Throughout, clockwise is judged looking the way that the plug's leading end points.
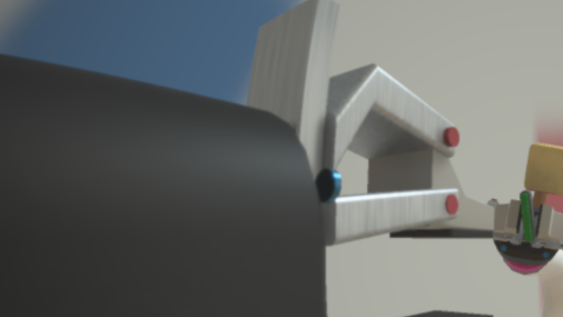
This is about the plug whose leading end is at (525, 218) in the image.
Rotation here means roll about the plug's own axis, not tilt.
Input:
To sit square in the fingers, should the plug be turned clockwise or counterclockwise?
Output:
counterclockwise
